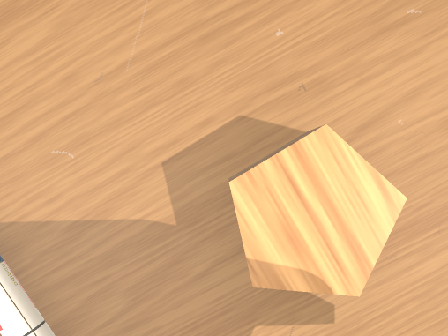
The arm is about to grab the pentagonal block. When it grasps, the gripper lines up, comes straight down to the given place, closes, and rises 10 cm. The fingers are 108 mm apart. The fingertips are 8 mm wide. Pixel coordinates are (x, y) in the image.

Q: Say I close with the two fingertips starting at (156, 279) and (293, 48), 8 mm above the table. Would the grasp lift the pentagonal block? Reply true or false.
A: false
